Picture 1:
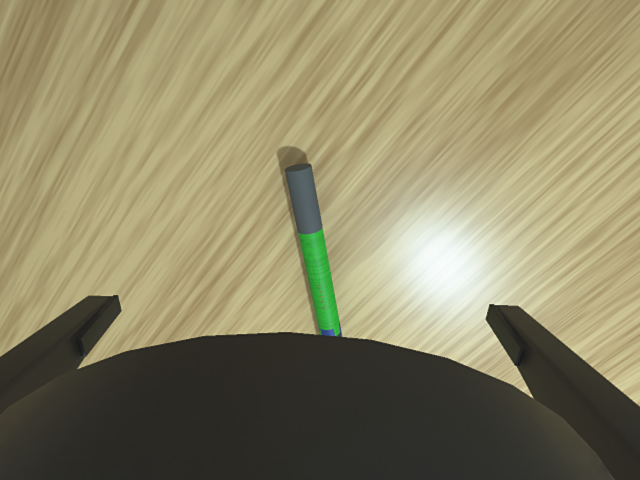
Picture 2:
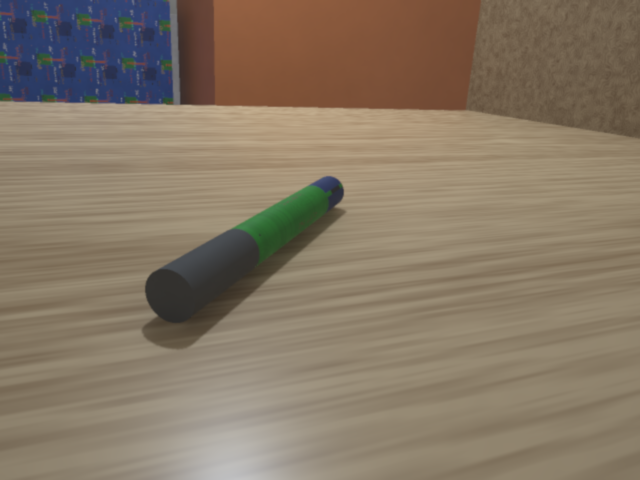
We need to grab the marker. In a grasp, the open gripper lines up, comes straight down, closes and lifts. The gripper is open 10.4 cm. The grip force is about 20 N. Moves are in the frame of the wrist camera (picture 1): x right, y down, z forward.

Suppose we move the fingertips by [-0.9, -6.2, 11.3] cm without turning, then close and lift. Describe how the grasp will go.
It slips out as the fingers close.

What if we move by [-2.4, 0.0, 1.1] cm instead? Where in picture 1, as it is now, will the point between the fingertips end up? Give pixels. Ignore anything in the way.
[228, 300]

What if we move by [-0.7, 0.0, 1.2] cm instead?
[284, 300]

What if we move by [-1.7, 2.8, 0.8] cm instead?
[250, 394]

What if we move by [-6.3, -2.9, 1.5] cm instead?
[111, 210]
